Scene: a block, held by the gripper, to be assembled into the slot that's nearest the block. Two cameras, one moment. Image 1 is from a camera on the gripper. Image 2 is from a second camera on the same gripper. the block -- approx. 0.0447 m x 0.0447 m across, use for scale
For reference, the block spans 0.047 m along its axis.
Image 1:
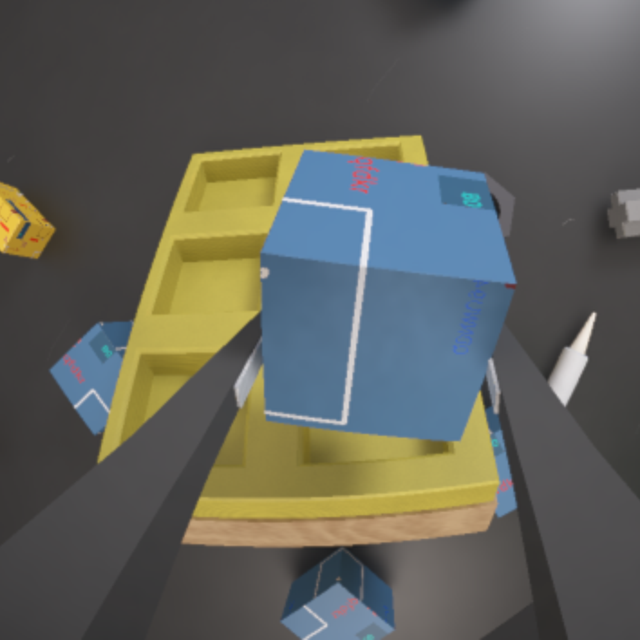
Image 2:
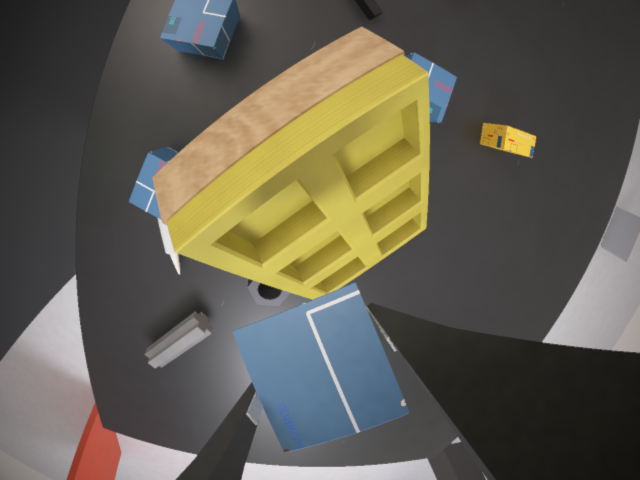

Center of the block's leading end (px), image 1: (368, 365)
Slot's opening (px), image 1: (370, 396)
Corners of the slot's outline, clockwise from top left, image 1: (304, 345), (430, 336), (449, 450), (301, 461)
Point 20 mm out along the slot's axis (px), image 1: (366, 364)
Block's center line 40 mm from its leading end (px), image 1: (388, 235)
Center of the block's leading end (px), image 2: (304, 307)
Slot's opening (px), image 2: (277, 230)
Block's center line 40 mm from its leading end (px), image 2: (342, 397)
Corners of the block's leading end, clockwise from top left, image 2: (232, 330), (355, 281), (357, 288), (271, 322)
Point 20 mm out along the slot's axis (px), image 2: (294, 261)
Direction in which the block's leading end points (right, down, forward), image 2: [-0.37, -0.89, 0.25]
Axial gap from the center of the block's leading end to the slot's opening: 46.8 mm
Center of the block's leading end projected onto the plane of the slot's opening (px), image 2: (257, 219)
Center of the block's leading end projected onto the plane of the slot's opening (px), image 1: (378, 442)
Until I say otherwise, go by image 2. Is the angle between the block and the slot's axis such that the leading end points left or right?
Right
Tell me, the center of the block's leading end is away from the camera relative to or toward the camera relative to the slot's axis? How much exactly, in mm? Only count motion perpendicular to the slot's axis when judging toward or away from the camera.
Toward, 17.6 mm
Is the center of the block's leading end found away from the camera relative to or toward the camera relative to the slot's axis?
Toward
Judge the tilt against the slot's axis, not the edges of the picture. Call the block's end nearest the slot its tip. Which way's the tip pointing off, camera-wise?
Toward the camera.
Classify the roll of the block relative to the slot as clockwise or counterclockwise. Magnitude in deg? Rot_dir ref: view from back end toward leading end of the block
Clockwise, 6.4 degrees
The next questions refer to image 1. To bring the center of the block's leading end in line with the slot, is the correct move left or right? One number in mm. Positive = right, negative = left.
-0.4
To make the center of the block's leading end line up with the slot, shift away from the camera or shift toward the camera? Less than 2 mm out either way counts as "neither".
Away
